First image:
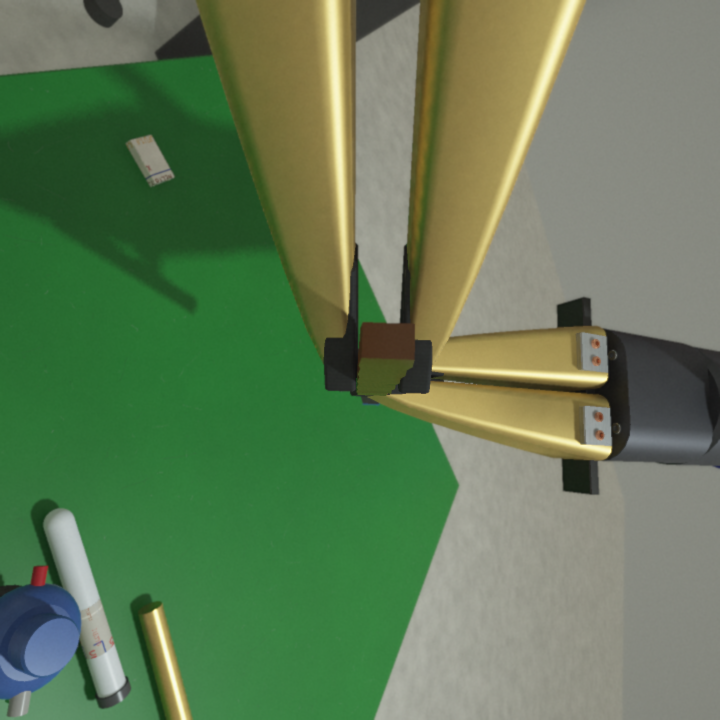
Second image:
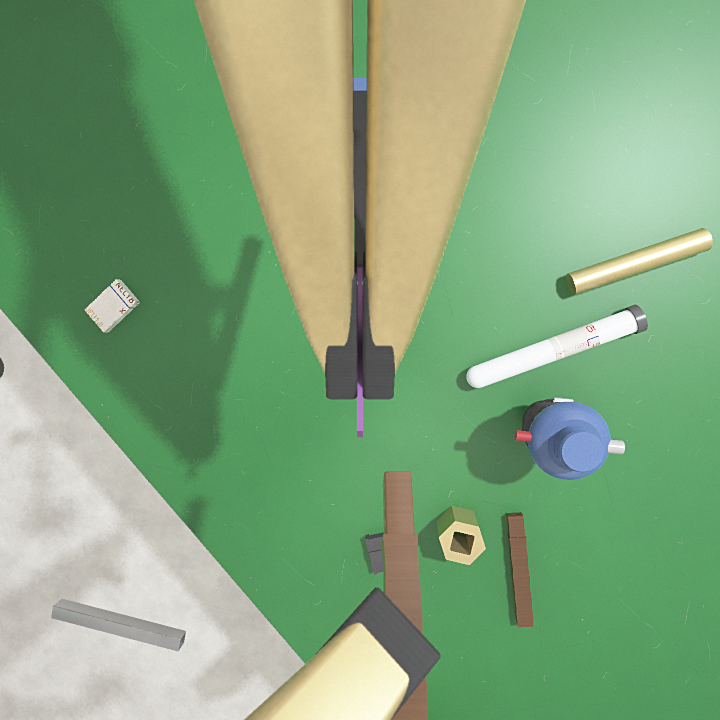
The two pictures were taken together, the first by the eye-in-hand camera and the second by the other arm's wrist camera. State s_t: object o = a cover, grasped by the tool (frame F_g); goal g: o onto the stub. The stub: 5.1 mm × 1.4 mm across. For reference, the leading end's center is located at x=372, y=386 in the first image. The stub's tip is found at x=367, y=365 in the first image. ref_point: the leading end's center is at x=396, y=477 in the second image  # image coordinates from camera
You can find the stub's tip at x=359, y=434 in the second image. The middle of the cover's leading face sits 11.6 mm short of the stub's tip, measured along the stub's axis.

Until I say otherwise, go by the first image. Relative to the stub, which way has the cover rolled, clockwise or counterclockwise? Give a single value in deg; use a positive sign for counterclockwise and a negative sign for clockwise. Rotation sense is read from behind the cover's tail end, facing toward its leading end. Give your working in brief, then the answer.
Across its leading end, its midline runs from x=357, y=385 to x=387, y=386
Matched to the stub, that would run from x=357, y=385 to x=387, y=386
So it's rolled about 0°
=> 0
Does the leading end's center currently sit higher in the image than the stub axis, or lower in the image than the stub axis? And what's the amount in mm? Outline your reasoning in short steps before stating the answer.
Leading end at x=372, y=386, stub at x=367, y=365
Gap along the axis ≈ 11.6 mm
Pushed straight on, it lands at x=372, y=389
Its miss has a component of 24.3 px down in the image
Scale that way ≈ 2.75 px/mm
Offset = 24.3 / 2.75 = 8.8 mm
=> 8.8 mm lower
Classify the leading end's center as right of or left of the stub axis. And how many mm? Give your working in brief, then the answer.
Leading end at x=372, y=386, stub at x=367, y=365
Gap along the axis ≈ 11.6 mm
Pushed straight on, it lands at x=372, y=389
Its miss has a component of 4.5 px right
Scale that way ≈ 2.77 px/mm
Offset = 4.5 / 2.77 = 1.6 mm
=> 1.6 mm right
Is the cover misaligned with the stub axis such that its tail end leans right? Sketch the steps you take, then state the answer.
Leading end at x=372, y=386
50 mm back along its center line: x=380, y=362
If it were straight, that would be at x=370, y=361
The difference has a component of 9.7 px right
At about 4.19 px/mm, that's 9.7 / 4.19 = 2.3 mm
Its tail end leans asin(2.3 / 50) = 3° that way, so its leading end points left
=> Yes
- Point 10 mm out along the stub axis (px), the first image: x=367, y=361
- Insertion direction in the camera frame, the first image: [0.03, 0.17, 0.99]
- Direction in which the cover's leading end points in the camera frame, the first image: [-0.02, 0.16, 0.99]
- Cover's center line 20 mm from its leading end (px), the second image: x=400, y=566
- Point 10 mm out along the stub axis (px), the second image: x=359, y=473
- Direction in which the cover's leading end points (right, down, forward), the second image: [0.00, -0.86, 0.51]
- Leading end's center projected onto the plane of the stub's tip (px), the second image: x=394, y=431
